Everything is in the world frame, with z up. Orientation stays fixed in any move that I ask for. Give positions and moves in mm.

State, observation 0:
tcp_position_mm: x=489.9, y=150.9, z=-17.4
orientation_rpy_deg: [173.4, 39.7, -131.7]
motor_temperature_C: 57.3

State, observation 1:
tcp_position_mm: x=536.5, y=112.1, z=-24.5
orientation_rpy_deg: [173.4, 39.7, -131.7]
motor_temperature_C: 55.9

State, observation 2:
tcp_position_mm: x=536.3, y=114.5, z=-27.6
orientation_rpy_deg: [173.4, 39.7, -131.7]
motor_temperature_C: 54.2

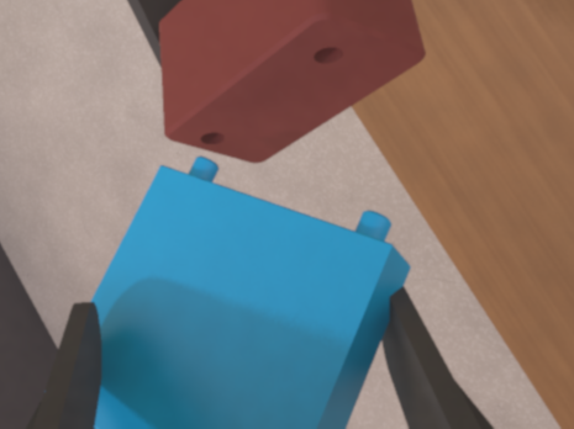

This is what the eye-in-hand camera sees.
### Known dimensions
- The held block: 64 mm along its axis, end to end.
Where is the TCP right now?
x=536.3, y=114.5, z=-27.6
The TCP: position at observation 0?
x=489.9, y=150.9, z=-17.4
